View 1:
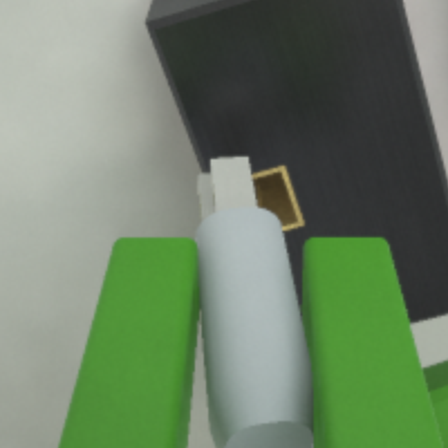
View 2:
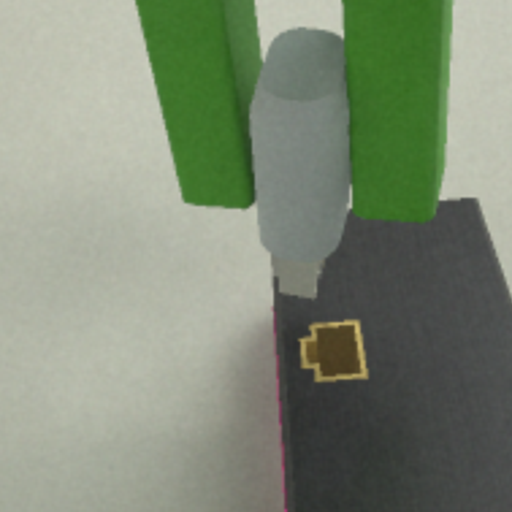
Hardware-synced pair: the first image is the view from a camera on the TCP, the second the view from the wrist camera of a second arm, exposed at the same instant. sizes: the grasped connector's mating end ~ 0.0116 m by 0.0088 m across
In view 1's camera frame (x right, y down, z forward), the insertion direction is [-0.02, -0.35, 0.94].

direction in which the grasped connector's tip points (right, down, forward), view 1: [-0.12, -0.53, 0.84]
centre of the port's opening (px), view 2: (338, 350)
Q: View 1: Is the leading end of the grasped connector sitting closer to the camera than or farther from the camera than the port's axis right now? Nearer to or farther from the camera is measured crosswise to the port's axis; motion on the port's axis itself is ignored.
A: closer
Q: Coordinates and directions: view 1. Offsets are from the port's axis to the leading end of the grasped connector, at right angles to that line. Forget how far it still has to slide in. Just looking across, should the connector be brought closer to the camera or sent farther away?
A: farther away
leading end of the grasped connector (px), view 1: (229, 181)
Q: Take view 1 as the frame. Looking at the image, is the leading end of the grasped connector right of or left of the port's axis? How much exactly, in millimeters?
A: left, 7.9 mm
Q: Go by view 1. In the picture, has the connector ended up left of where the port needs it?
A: Yes
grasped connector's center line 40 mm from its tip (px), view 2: (304, 112)
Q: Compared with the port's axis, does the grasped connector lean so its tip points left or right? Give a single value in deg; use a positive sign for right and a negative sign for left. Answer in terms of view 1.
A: -6
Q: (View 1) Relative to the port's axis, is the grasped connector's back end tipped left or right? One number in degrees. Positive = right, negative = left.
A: 6
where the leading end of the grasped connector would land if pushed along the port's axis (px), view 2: (306, 305)
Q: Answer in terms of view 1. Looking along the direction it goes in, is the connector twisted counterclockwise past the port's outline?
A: No.
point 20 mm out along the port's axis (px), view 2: (334, 269)
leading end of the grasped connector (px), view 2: (304, 271)
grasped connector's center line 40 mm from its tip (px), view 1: (259, 387)
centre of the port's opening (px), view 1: (272, 201)
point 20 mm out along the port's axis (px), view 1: (277, 267)
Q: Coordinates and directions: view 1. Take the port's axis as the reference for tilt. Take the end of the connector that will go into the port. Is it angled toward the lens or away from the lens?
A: Toward the lens
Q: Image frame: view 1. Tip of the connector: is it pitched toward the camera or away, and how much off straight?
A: Toward, 12°
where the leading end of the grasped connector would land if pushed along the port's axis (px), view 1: (229, 156)
